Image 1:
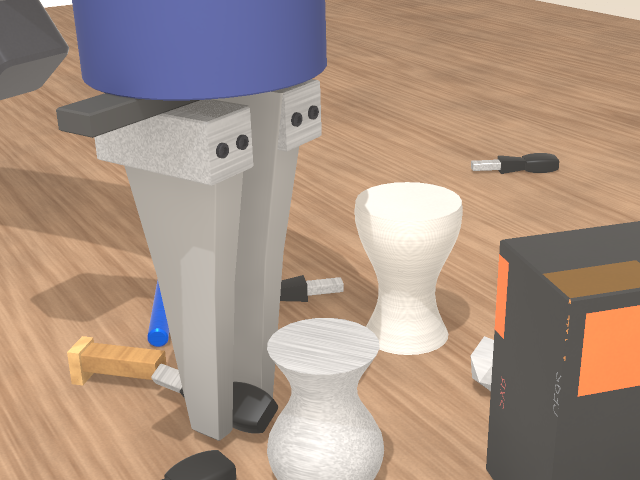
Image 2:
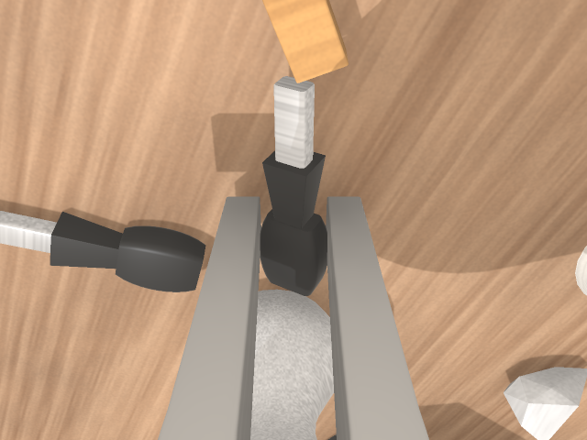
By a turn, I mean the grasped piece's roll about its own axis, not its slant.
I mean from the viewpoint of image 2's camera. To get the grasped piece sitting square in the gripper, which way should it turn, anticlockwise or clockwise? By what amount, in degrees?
anticlockwise, 29°
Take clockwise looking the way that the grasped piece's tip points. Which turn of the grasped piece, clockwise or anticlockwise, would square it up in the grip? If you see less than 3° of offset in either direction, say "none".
clockwise
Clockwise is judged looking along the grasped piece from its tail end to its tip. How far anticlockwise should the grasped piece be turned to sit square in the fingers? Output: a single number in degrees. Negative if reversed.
-29
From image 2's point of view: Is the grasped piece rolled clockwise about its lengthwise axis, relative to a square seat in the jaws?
yes
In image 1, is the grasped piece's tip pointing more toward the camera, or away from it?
away
